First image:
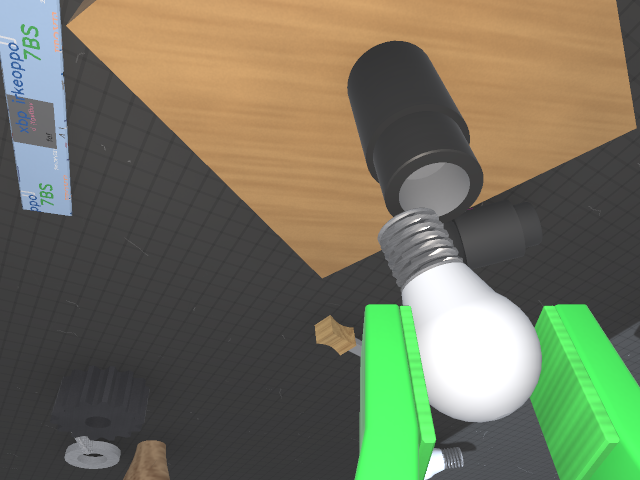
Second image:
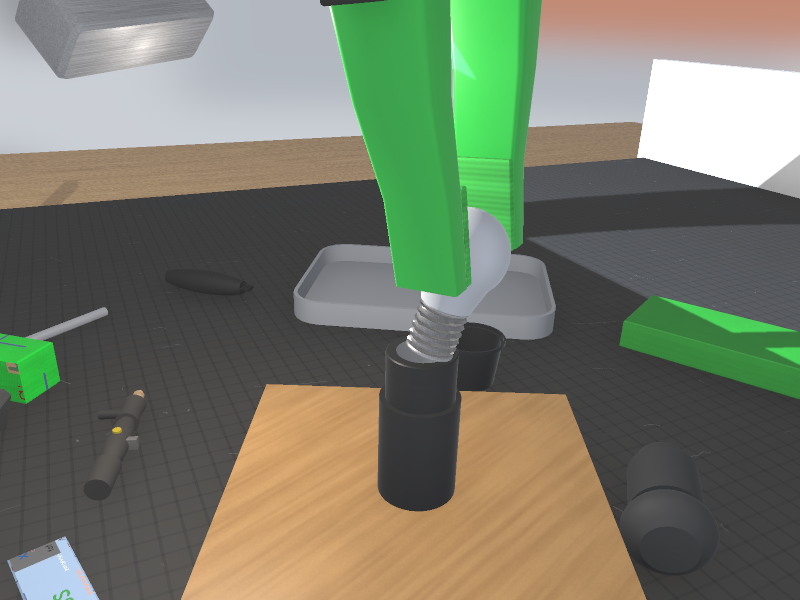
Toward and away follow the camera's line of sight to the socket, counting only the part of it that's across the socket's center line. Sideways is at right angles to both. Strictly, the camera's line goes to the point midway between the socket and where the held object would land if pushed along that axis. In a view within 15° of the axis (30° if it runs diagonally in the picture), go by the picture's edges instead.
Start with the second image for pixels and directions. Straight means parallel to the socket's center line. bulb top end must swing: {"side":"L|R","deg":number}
{"side":"L","deg":16}

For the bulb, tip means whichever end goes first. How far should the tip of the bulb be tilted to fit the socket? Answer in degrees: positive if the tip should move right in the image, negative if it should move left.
+16°

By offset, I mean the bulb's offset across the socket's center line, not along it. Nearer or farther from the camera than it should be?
nearer

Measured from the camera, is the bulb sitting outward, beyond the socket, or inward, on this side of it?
Inward

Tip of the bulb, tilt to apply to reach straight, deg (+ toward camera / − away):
-5°

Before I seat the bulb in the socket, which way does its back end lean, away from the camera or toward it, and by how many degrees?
Away from the camera, by 5 degrees.

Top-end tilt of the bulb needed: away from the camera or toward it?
The top end needs tilting 5° toward the camera.

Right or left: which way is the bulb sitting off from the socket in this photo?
right

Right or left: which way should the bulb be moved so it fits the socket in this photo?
left

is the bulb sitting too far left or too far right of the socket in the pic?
too far right
